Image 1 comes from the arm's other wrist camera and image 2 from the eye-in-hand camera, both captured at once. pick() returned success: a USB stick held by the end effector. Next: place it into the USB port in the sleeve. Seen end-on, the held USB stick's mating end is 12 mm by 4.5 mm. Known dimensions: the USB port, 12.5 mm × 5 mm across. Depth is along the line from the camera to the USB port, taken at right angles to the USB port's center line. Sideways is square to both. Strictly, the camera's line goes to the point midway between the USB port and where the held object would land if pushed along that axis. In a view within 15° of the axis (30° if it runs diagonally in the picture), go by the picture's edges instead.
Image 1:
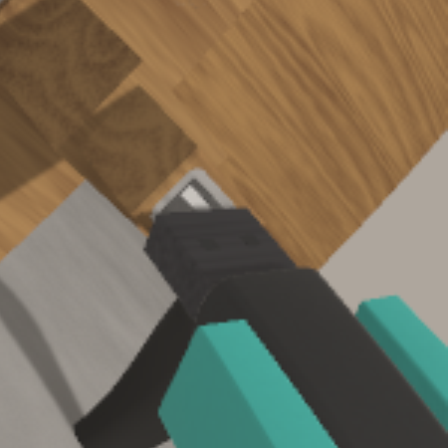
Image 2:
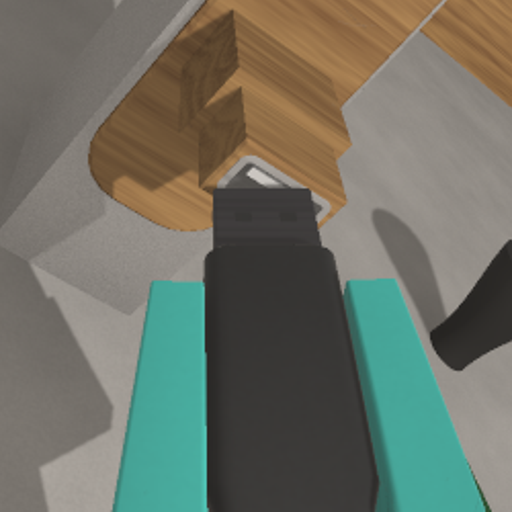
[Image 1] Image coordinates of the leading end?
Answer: (195, 227)
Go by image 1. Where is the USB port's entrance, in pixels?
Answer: (203, 222)
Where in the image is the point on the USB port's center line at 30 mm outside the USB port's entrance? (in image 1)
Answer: (359, 425)
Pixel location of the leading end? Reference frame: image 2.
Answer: (261, 201)
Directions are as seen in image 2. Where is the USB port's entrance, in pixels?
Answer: (274, 197)
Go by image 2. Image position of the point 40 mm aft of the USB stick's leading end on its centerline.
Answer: (290, 485)
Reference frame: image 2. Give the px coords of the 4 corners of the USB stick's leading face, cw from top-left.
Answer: (213, 186), (310, 187), (306, 215), (212, 215)
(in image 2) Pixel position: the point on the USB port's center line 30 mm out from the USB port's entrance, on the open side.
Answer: (299, 387)
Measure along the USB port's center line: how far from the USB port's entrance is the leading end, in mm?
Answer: 1.1 mm
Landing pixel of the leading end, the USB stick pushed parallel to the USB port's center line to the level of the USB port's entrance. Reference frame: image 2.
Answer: (260, 196)
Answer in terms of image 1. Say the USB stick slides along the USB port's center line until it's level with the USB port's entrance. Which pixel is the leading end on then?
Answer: (190, 221)
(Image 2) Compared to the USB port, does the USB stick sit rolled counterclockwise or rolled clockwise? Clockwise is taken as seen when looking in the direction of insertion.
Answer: counterclockwise
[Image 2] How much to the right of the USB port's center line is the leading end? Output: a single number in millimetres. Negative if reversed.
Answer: -1.8
